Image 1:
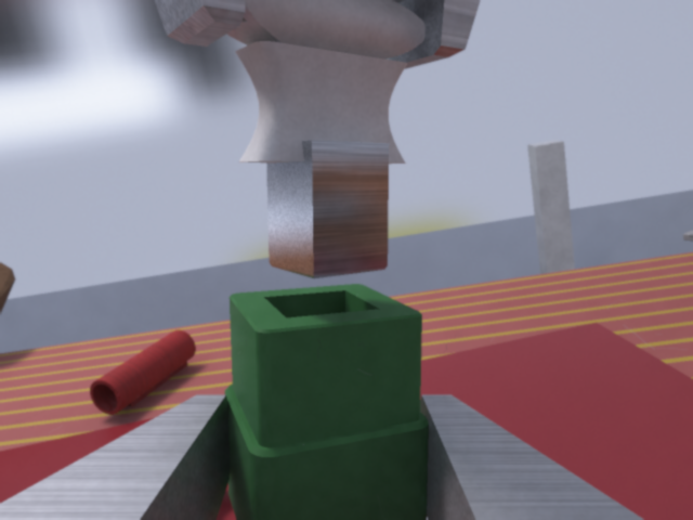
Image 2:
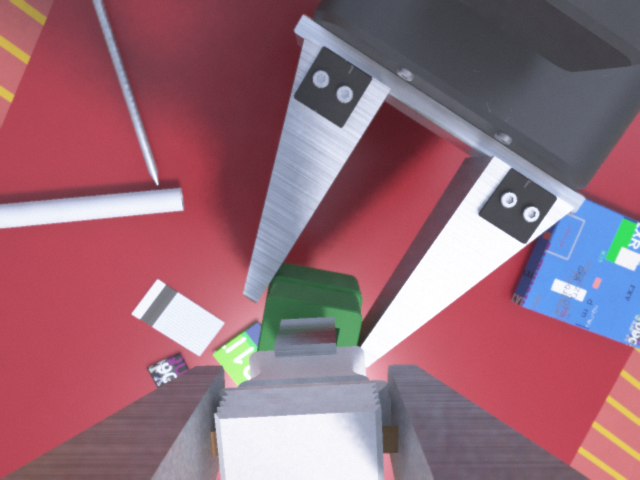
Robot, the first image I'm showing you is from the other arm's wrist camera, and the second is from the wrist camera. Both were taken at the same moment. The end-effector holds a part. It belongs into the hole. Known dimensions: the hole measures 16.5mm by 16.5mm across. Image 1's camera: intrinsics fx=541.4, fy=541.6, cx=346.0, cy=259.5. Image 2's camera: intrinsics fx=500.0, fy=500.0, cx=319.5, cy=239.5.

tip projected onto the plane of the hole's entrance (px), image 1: (327, 309)
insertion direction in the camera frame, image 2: [0.01, -0.16, 0.99]
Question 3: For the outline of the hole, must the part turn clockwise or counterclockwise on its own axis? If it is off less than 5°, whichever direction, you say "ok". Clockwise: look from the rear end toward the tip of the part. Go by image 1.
clockwise
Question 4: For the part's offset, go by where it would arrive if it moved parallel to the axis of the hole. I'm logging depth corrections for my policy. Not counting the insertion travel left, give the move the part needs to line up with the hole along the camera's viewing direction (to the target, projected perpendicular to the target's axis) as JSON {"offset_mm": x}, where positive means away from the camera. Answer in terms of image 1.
{"offset_mm": 4.8}
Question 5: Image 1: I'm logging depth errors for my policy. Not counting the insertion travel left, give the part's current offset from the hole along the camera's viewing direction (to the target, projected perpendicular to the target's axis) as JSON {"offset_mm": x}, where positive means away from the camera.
{"offset_mm": -4.8}
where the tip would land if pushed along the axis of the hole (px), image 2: (310, 333)
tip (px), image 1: (327, 268)
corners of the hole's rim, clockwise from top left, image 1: (263, 297), (345, 290), (380, 309), (286, 318)
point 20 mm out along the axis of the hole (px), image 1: (317, 190)
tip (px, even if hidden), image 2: (309, 342)
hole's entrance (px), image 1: (319, 302)
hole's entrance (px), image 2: (306, 349)
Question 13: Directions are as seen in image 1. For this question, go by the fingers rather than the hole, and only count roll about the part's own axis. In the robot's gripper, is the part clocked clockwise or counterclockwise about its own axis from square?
counterclockwise
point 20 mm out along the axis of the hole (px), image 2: (304, 379)
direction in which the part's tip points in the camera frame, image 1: [0.00, 0.99, 0.15]
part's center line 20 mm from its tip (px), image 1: (326, 147)
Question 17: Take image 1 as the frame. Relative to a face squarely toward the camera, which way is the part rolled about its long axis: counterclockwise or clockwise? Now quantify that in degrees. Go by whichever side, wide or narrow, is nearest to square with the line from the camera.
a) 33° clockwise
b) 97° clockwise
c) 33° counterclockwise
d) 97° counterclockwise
c
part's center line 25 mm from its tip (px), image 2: (306, 382)
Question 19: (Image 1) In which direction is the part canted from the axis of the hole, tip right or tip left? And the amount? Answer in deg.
0°
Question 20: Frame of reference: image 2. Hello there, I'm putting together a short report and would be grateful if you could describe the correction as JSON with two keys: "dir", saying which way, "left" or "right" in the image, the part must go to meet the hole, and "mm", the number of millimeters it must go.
{"dir": "left", "mm": 0.6}
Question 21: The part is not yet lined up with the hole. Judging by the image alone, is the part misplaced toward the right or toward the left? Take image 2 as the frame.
Toward the right
